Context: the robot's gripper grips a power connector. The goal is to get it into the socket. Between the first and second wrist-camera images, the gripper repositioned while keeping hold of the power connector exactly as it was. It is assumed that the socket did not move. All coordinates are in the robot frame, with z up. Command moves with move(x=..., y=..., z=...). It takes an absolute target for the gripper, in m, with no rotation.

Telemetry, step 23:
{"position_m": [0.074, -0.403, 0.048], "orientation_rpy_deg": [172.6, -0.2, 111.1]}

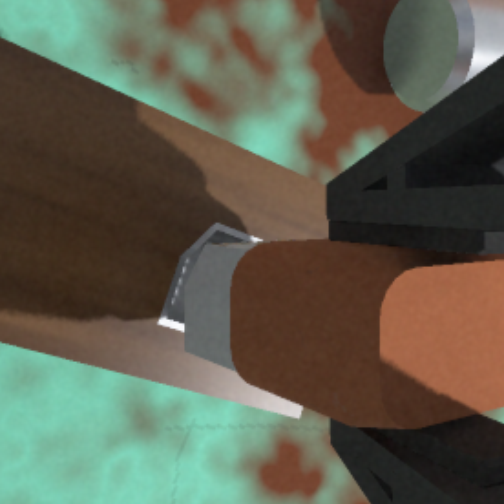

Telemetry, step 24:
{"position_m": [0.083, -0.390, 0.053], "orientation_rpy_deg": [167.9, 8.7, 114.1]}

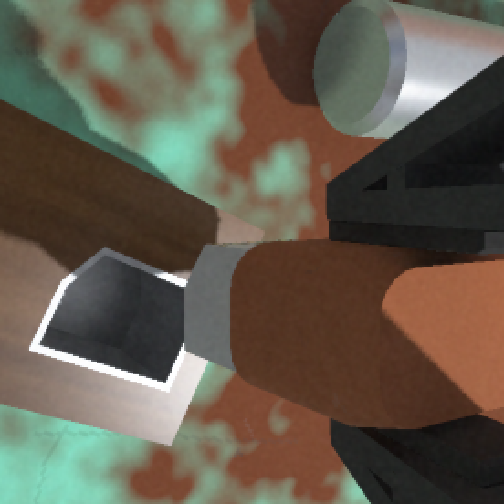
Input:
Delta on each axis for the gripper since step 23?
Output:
[0.009, 0.013, 0.005]
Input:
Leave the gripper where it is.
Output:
move(x=0.083, y=-0.390, z=0.053)
